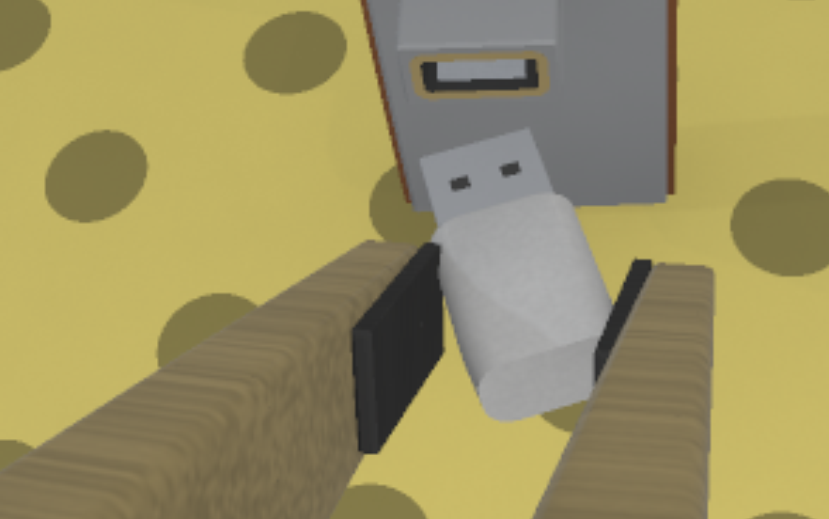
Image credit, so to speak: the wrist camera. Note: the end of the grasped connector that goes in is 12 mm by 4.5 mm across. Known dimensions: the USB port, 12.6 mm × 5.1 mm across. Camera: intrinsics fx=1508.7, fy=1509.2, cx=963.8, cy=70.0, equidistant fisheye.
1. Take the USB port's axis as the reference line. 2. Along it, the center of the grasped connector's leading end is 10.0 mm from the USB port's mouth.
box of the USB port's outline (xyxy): [419, 58, 539, 92]
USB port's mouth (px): (480,75)
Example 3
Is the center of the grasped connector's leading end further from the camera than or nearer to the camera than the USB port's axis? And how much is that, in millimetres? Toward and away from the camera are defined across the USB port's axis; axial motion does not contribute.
1.2 mm further
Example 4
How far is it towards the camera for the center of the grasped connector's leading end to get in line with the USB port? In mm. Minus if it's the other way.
1.2
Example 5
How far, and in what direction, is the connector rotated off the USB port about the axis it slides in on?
3 degrees counterclockwise
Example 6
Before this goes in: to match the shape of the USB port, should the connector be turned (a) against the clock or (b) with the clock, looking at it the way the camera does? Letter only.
b
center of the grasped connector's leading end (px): (477,157)
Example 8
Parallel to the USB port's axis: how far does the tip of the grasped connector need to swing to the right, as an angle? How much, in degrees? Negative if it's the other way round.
13
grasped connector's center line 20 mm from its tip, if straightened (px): (474,325)
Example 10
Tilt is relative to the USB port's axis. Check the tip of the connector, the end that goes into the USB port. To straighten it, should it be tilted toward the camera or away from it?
Toward the camera
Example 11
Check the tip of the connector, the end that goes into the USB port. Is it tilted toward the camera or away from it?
Away from it
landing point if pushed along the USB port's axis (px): (480,82)
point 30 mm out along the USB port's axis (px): (473,319)
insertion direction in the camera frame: [-0.17, -0.77, 0.62]
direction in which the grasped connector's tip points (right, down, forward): [-0.44, -0.57, 0.69]
